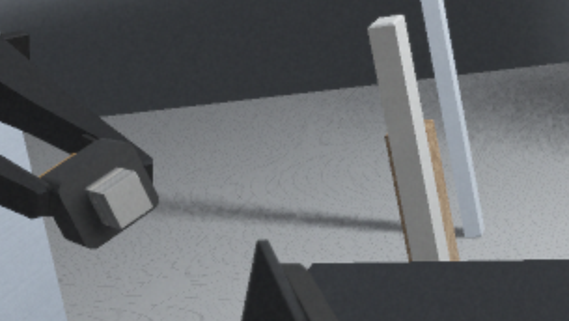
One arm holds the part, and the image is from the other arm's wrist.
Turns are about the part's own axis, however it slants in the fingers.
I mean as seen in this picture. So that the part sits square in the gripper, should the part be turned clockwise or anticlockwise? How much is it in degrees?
20° clockwise

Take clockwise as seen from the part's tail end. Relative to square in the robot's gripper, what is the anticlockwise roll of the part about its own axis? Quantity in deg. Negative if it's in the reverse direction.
-20
